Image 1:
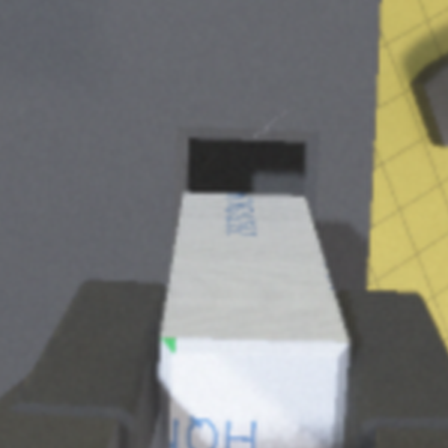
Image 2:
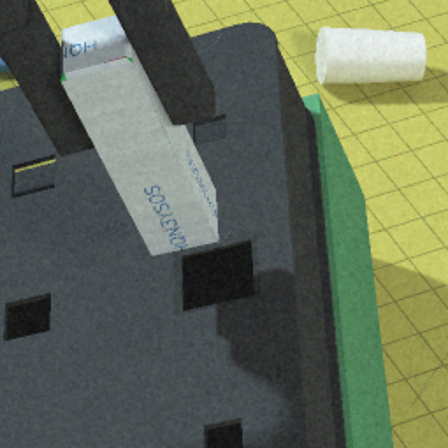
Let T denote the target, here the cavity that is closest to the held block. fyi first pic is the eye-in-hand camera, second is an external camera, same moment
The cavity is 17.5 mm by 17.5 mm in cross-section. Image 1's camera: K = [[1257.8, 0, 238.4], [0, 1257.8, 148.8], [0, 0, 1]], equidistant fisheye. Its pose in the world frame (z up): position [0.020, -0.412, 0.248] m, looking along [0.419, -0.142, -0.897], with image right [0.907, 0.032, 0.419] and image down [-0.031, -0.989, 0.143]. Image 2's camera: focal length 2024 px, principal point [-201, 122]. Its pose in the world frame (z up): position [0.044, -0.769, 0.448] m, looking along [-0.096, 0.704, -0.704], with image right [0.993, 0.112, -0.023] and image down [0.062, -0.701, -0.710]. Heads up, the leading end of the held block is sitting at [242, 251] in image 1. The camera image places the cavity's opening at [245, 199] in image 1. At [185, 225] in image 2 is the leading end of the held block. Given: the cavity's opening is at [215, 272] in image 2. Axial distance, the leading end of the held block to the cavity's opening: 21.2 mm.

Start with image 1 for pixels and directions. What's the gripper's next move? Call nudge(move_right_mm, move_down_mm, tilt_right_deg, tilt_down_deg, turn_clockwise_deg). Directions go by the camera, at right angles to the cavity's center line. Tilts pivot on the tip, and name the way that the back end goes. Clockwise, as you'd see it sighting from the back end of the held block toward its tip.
nudge(0.1, -3.1, -2, -1, 0)
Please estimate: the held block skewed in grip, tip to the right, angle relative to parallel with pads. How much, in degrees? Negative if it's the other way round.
-1.8
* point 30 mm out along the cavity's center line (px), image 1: [241, 243]
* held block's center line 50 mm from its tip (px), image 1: [249, 384]
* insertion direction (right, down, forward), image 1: [0.02, -0.14, 0.99]
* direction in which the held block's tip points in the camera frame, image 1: [-0.01, -0.17, 0.99]
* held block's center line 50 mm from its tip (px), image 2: [112, 79]
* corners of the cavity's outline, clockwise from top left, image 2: [179, 253], [250, 237], [253, 292], [181, 309]
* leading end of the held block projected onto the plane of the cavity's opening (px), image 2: [216, 282]
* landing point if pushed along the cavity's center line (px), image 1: [244, 219]
